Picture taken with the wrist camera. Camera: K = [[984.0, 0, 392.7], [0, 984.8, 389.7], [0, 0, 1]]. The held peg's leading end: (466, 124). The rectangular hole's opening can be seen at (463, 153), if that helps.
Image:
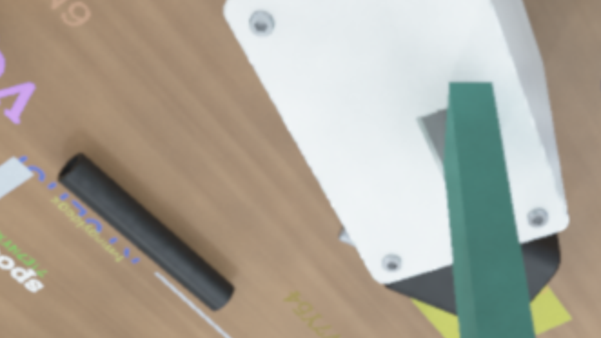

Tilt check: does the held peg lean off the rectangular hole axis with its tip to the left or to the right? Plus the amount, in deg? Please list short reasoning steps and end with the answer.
Tip at (466, 124)
50 mm back along its center line: (491, 310)
If it were straight, that would be at (477, 312)
The difference has a component of 13.2 px to the right
At about 6.73 px/mm, that's 13.2 / 6.73 = 2.0 mm
Its back end leans asin(2.0 / 50) = 2° that way, so its tip points to the left
So: left, 2 degrees

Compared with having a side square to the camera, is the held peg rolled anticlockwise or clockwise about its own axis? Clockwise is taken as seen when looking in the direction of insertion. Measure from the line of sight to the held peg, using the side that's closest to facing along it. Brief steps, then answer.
Across its tip, its midline runs from (448, 123) to (485, 124)
Square to the camera, that would run from (448, 127) to (485, 121)
So it's rolled about 11° clockwise
So: clockwise

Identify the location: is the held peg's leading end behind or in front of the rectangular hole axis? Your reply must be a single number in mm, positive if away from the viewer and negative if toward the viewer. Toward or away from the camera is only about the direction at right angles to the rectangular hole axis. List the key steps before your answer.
Tip at (466, 124), rectangular hole at (463, 153)
Gap along the axis ≈ 0.3 mm
Pushed straight in, it lands at (466, 123)
Its miss has a component of 30.2 px toward the viewer
Scale that way ≈ 4.61 px/mm
Offset = 30.2 / 4.61 = 6.6 mm
So: -6.6

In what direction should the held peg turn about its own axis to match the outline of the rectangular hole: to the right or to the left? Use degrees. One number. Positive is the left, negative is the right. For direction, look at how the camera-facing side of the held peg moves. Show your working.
Across its tip, its midline runs from (448, 123) to (485, 124)
Matched to the rectangular hole, that would run from (449, 130) to (484, 117)
So it's rolled about 24° to the right
So: +24
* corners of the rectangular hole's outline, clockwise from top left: (420, 119), (471, 102), (504, 185), (457, 200)
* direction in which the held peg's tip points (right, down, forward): [-0.02, -0.74, 0.67]
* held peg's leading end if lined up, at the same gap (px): (463, 154)
